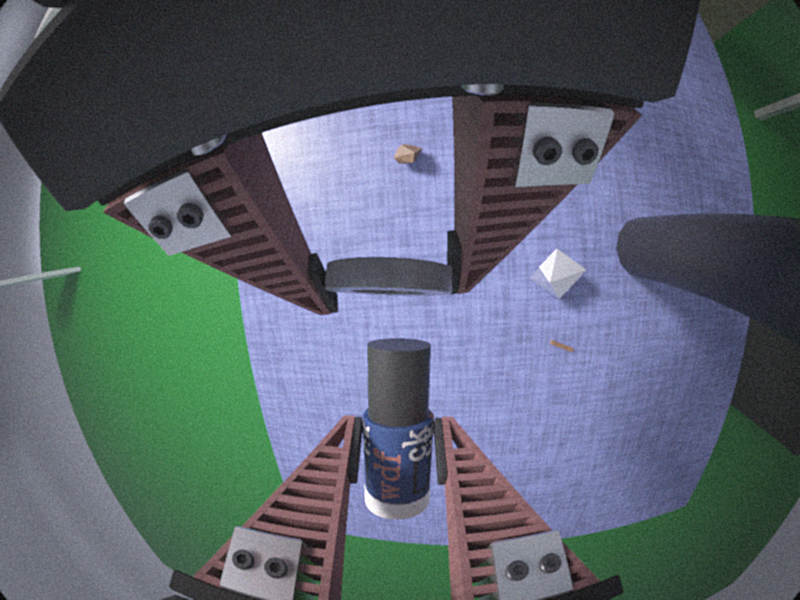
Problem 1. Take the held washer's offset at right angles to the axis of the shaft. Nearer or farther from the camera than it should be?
nearer
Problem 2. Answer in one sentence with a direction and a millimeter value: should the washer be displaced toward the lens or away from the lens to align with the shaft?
It should be displaced 10.3 mm away from the lens.
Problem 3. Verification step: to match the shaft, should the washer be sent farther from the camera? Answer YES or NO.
YES
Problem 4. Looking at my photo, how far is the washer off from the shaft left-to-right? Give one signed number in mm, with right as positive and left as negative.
-3.3 mm
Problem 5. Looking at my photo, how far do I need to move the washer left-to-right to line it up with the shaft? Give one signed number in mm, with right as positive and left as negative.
+3.3 mm
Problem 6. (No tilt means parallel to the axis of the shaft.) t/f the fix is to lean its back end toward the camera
true
